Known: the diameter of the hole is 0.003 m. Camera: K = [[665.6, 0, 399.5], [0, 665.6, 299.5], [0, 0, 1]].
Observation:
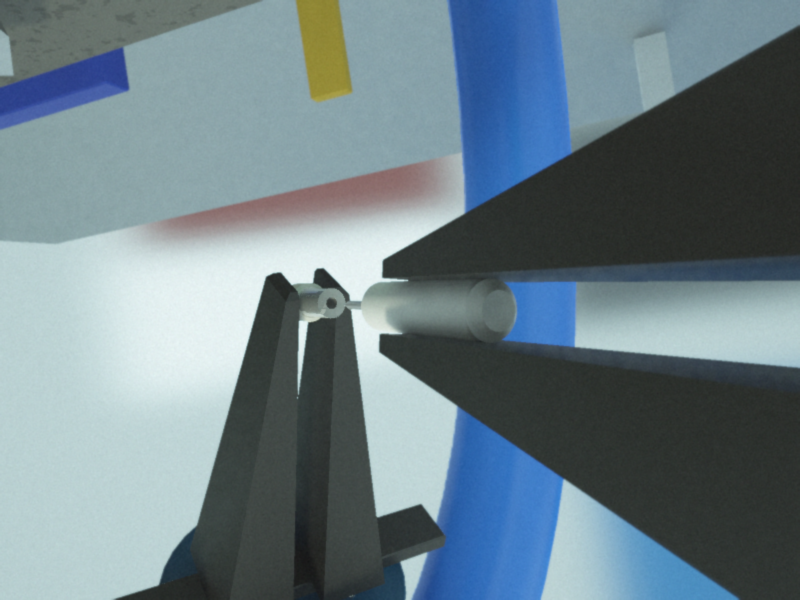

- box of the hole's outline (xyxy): [326, 297, 337, 309]
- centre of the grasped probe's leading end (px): (345, 304)
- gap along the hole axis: 1.5 mm
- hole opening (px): (331, 303)
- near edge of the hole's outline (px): (326, 303)

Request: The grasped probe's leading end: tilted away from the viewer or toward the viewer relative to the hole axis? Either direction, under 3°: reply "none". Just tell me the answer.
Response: none

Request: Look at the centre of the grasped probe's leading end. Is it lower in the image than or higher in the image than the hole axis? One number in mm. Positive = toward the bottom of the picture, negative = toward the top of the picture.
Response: 0.2

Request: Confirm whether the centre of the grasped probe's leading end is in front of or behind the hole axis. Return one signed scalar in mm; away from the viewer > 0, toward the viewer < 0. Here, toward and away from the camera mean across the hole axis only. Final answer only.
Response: 3.0

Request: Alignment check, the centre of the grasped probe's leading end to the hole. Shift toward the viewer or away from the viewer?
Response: toward
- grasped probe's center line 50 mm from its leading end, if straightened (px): (458, 309)
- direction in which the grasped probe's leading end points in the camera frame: [-0.49, -0.01, 0.87]
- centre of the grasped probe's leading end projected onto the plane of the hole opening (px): (342, 304)
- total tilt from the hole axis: 0.3°
